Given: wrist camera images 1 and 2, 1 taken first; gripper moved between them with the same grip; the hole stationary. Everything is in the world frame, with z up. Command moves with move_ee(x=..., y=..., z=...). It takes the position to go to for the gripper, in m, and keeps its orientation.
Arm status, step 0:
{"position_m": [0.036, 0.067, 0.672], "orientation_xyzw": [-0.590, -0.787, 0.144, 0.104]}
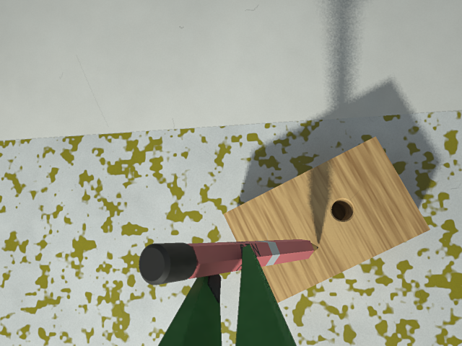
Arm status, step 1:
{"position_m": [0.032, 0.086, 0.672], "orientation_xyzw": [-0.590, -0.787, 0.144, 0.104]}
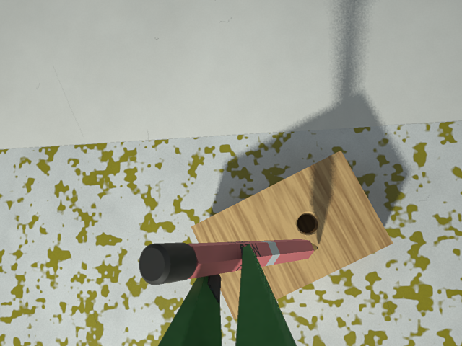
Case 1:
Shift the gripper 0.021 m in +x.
move_ee(x=0.053, y=0.086, z=0.672)
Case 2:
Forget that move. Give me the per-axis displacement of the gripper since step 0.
[-0.004, 0.019, 0.000]
